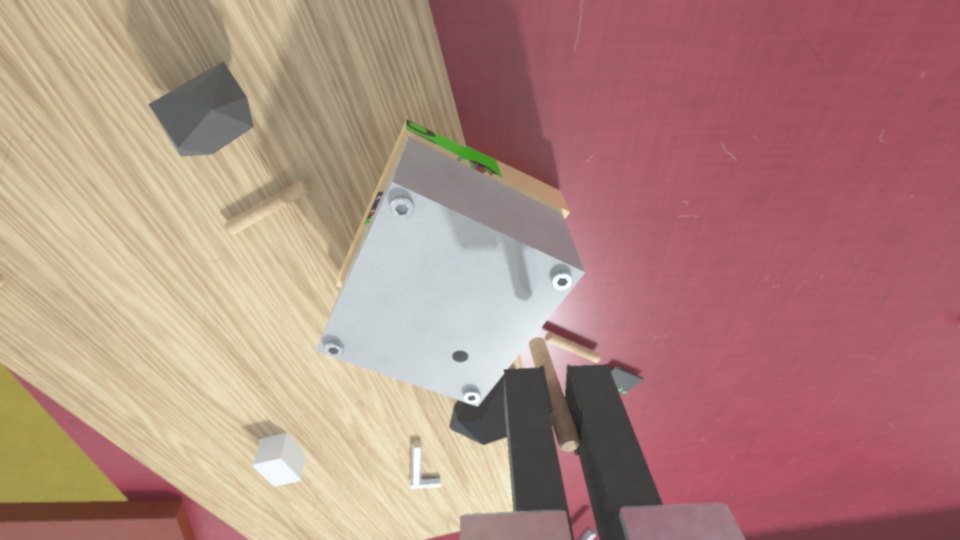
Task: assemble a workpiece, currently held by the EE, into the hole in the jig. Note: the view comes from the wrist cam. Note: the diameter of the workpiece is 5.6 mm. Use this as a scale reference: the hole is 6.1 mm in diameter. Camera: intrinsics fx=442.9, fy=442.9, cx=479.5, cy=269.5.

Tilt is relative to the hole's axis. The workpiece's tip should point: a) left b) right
b
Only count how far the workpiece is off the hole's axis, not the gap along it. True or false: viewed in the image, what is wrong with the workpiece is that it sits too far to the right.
True
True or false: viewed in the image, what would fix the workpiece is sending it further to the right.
False
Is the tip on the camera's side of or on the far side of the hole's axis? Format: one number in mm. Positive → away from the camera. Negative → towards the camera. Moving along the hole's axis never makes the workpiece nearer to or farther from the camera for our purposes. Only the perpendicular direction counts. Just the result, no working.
-13.7
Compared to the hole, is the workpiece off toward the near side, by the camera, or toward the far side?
Toward the near side, 13.7 mm.
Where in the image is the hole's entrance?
[460, 356]
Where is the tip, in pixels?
[536, 342]
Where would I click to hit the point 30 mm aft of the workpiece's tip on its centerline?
[561, 418]
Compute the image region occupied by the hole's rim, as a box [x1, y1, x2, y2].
[451, 350, 468, 362]
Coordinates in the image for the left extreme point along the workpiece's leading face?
[529, 343]
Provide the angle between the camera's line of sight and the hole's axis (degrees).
45°
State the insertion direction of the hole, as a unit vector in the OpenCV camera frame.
[-0.02, -0.56, 0.83]
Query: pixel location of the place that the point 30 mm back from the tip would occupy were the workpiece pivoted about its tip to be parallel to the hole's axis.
[550, 419]
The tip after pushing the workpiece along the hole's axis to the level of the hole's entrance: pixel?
[532, 322]
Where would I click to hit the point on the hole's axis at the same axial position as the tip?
[459, 376]
